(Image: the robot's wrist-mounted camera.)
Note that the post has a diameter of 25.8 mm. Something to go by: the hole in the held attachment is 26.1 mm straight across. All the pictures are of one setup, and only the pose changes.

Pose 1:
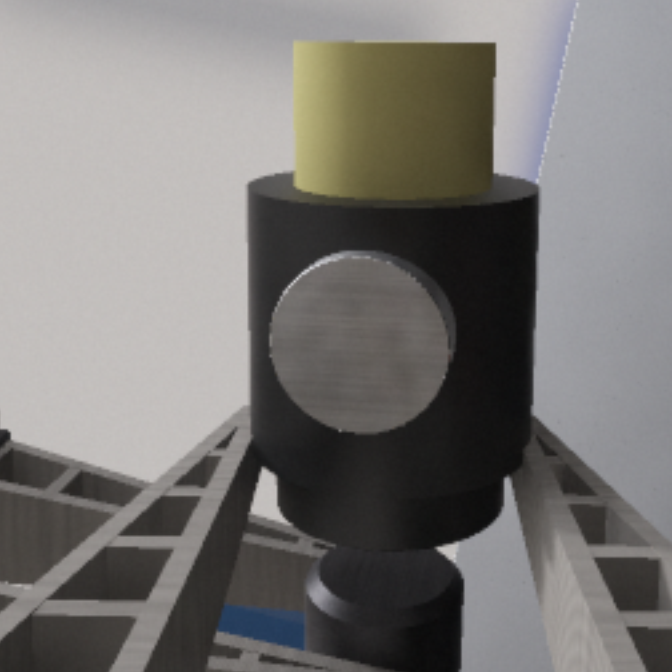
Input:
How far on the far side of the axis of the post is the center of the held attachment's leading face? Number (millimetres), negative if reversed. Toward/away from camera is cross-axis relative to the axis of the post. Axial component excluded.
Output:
-2.3
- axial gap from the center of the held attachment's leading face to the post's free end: 14.0 mm

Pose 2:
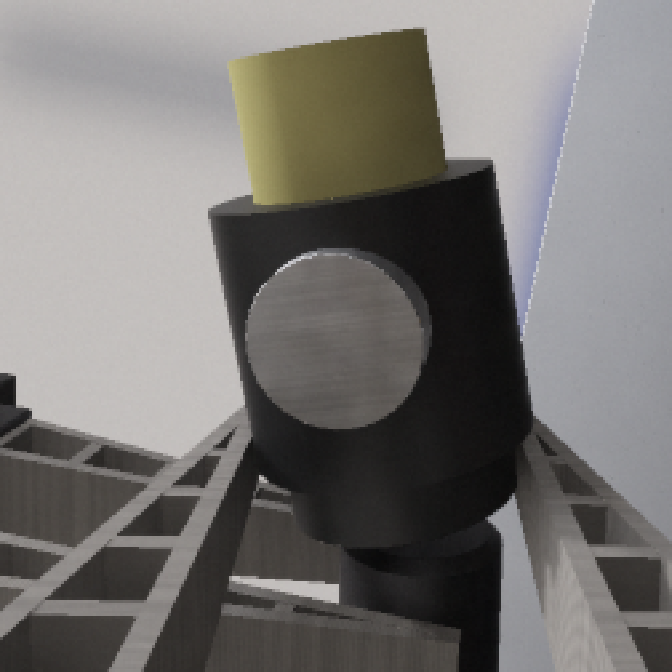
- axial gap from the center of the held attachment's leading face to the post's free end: 4.9 mm

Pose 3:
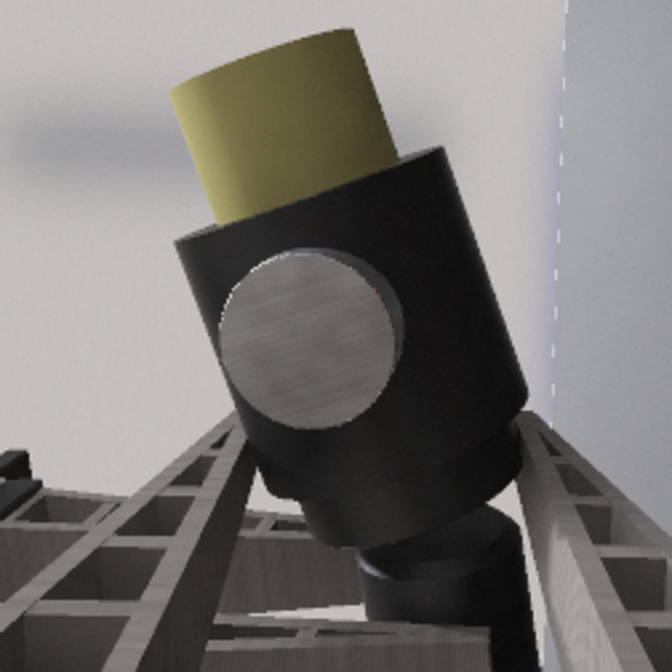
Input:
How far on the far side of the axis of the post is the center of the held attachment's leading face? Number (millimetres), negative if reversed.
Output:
3.3
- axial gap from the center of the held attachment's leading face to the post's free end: 5.1 mm

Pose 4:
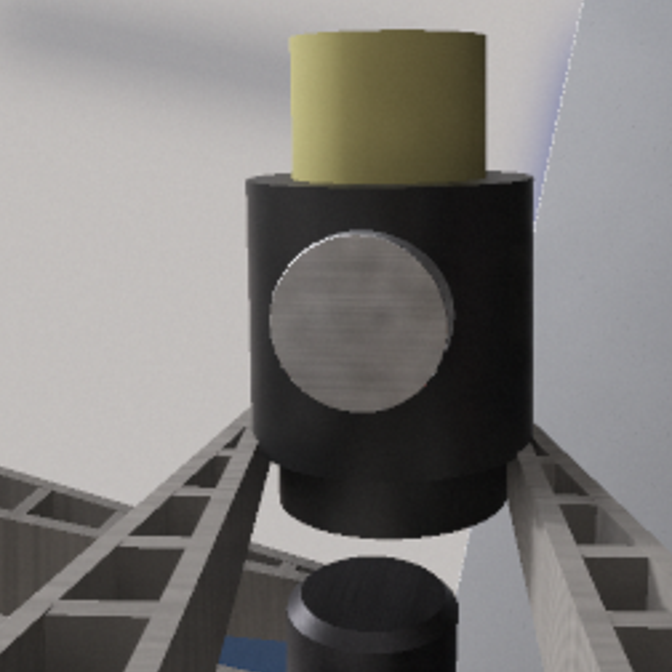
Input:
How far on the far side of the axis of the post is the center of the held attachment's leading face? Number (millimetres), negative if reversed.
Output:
8.9
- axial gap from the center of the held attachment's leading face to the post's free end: 11.5 mm

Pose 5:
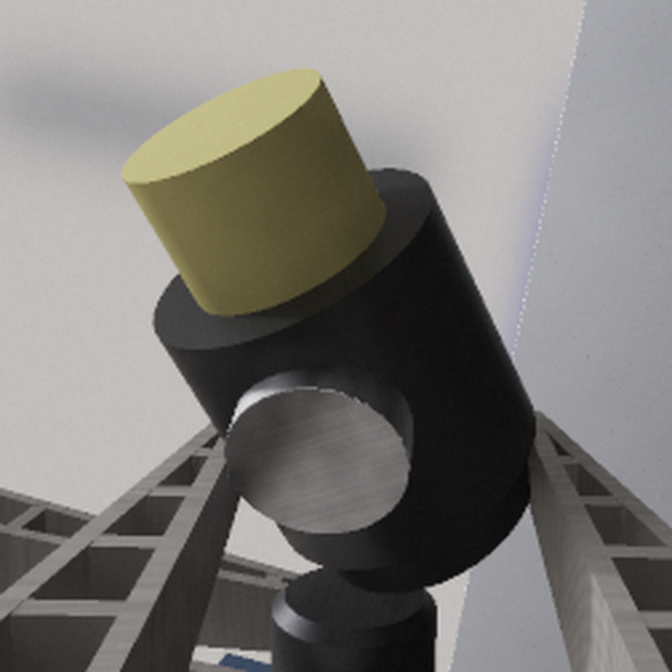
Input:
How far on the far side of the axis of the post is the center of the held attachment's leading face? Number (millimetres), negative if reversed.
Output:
5.7
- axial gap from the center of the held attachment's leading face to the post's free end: 12.4 mm

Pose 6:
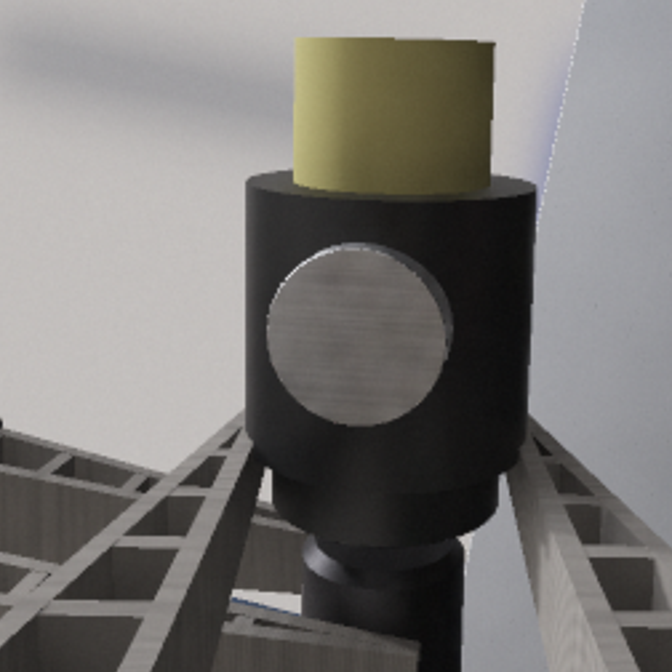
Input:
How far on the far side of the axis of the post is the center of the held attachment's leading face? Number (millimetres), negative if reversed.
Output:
0.0
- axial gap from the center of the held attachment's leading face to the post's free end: 6.9 mm
